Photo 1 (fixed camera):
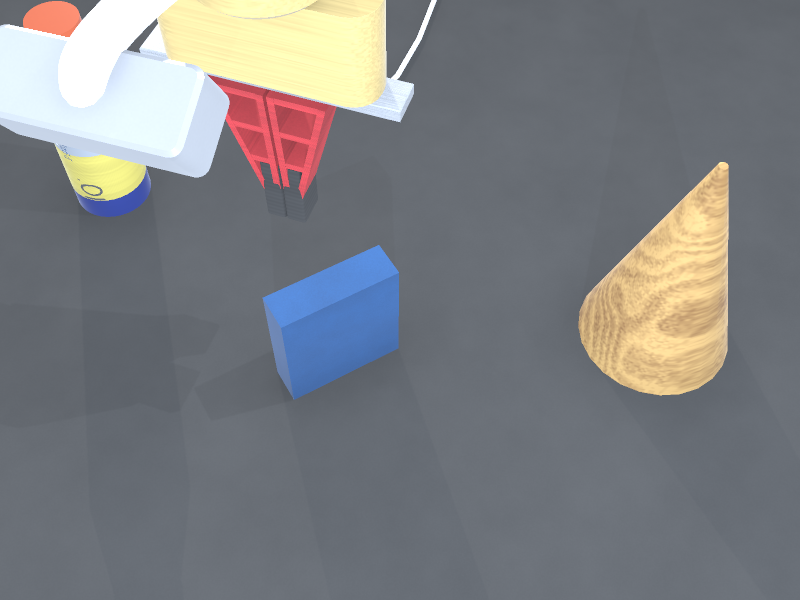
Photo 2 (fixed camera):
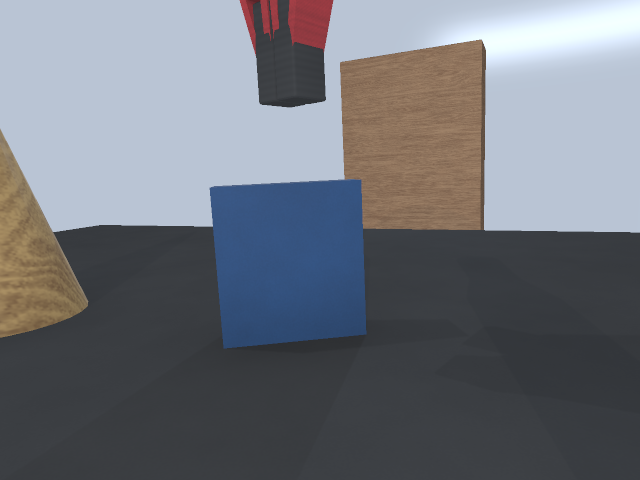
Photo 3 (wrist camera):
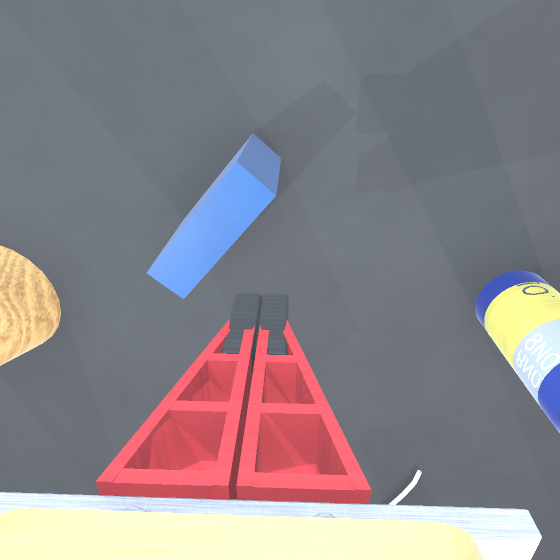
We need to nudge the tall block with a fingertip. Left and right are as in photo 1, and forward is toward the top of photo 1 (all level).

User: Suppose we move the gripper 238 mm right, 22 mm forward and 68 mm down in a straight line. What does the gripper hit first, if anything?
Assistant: The cone
